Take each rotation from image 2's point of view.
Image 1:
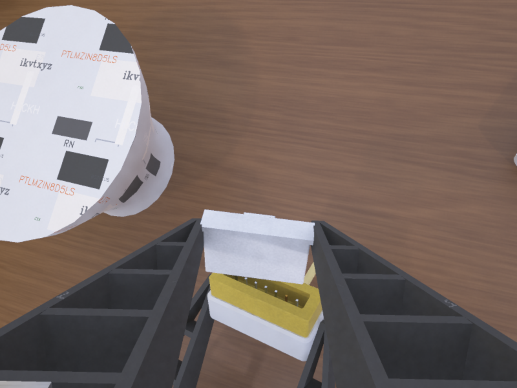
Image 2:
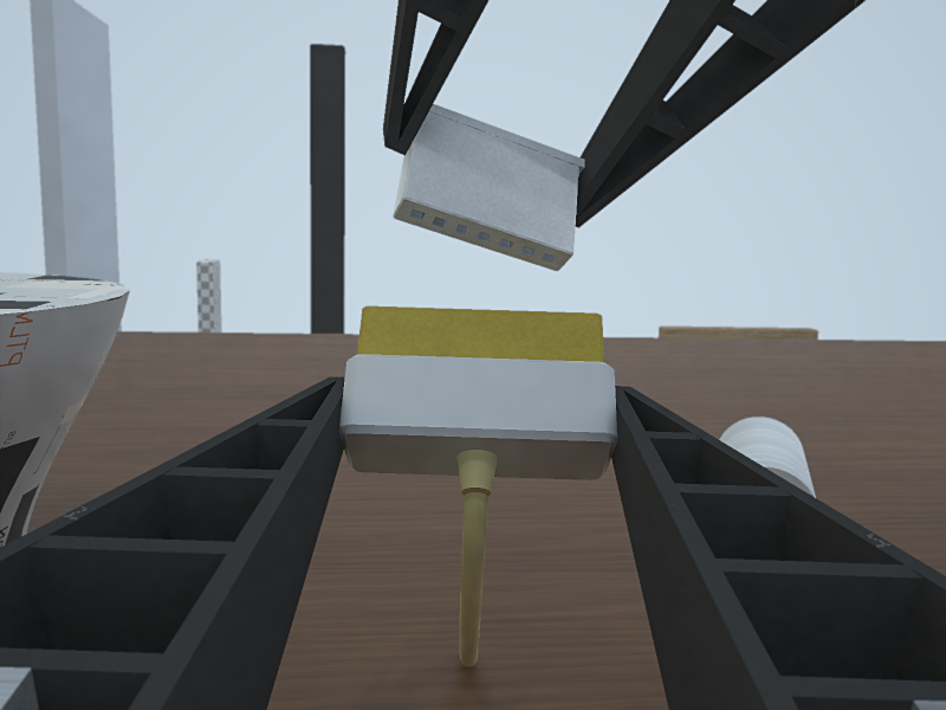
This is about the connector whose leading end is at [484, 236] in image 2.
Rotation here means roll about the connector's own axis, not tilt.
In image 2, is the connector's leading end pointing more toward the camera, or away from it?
Toward
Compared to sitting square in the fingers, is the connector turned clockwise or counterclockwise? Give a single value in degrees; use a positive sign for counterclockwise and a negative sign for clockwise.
7
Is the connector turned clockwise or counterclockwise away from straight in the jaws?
Counterclockwise
